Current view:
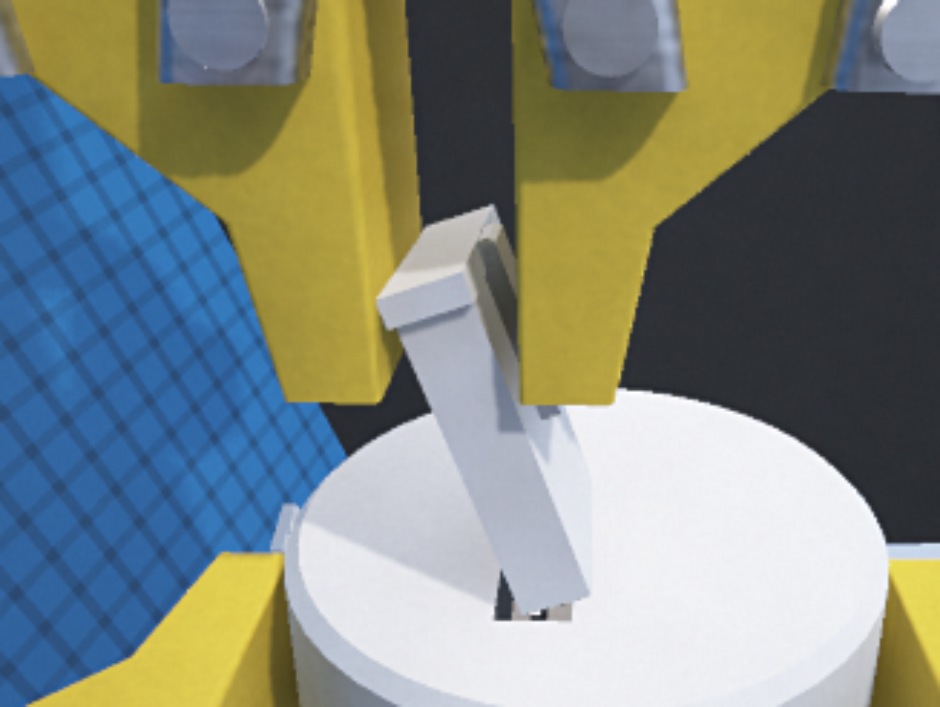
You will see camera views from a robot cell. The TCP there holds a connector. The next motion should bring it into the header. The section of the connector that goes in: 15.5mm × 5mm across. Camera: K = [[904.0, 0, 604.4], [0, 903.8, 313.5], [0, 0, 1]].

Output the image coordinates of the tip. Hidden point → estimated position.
(561, 542)
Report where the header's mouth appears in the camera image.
(538, 552)
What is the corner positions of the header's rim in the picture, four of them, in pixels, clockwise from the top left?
(512, 496), (576, 497), (571, 621), (492, 620)
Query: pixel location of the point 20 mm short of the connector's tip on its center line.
(466, 307)
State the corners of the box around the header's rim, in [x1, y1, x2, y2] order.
[492, 496, 576, 621]
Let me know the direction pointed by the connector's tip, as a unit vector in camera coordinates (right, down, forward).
[0.31, 0.89, 0.33]
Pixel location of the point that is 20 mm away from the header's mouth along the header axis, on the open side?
(536, 305)
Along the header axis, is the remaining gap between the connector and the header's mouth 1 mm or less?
yes
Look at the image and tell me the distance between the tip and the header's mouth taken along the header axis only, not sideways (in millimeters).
1 mm
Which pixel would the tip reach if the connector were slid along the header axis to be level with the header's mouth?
(561, 552)
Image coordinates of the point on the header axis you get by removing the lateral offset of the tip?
(538, 542)
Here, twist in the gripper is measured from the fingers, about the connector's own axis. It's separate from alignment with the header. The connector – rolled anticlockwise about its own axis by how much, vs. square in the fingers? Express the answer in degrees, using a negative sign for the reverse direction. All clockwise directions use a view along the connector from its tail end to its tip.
0
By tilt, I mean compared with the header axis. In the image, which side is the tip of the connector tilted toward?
Right
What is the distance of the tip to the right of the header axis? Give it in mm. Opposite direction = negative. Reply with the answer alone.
2
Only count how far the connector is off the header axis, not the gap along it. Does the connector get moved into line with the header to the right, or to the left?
left
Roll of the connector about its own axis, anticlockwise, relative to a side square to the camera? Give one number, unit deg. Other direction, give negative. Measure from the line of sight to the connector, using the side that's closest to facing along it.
-14
